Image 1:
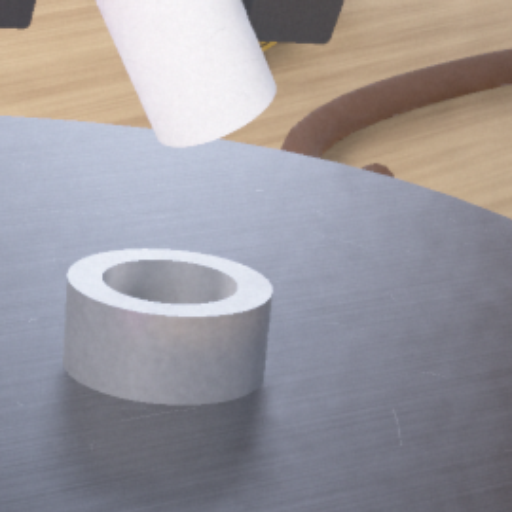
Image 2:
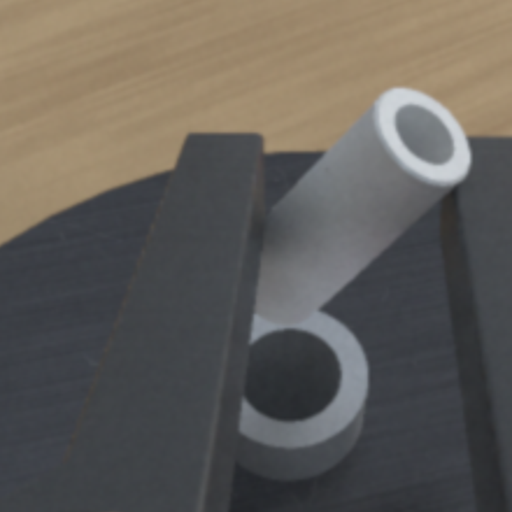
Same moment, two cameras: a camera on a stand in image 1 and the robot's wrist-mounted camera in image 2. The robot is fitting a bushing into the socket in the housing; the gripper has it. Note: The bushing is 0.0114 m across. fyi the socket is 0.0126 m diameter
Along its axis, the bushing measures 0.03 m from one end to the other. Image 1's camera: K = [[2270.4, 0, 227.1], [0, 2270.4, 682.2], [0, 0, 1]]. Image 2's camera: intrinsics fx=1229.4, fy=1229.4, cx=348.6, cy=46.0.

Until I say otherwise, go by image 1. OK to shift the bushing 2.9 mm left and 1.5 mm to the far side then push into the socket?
Not yet. Tilt the bushing's upper end 26.4° right and 11.1° to the far side, pivoting on its tip. Then make that move, and slide it straight in.
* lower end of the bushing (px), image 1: (215, 110)
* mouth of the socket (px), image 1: (170, 281)
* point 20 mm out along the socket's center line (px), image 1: (186, 63)
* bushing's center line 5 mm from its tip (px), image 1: (194, 60)
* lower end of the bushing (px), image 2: (275, 279)
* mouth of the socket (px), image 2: (289, 373)
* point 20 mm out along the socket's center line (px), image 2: (294, 280)
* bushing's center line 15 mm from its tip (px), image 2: (345, 211)
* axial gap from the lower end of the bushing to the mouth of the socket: 16.4 mm
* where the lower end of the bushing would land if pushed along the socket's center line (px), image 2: (273, 354)
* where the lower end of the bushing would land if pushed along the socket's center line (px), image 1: (201, 289)
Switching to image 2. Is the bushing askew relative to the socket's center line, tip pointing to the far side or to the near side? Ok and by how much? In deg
0.4° to the far side
